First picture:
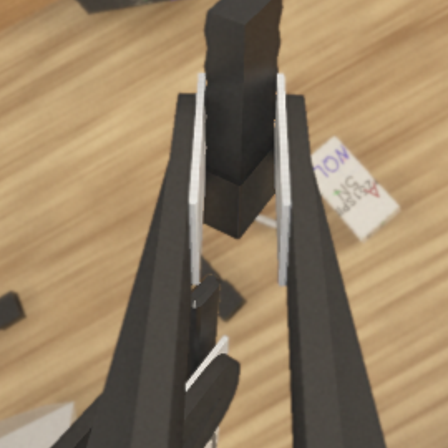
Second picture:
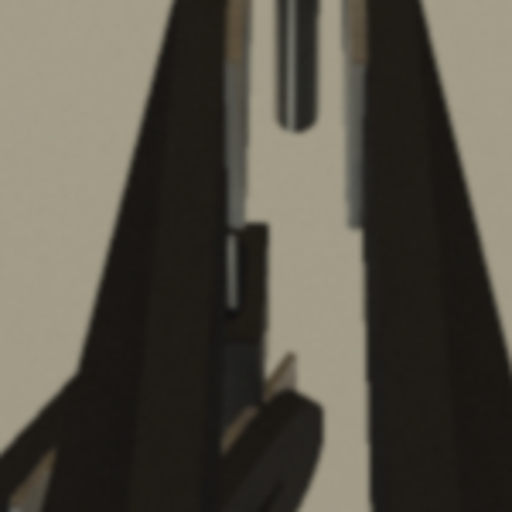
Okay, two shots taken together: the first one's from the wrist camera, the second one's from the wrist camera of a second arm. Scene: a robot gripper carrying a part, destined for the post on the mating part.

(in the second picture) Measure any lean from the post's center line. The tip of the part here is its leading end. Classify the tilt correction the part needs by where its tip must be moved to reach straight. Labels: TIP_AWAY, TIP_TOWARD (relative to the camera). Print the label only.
TIP_TOWARD

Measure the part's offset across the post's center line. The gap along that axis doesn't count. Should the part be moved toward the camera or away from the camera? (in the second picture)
away from the camera

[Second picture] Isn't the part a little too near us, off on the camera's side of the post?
Yes

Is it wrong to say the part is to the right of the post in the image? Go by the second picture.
Yes

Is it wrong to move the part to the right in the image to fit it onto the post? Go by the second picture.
No

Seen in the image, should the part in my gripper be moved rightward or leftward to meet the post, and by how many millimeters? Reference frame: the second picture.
Rightward, 6.8 mm
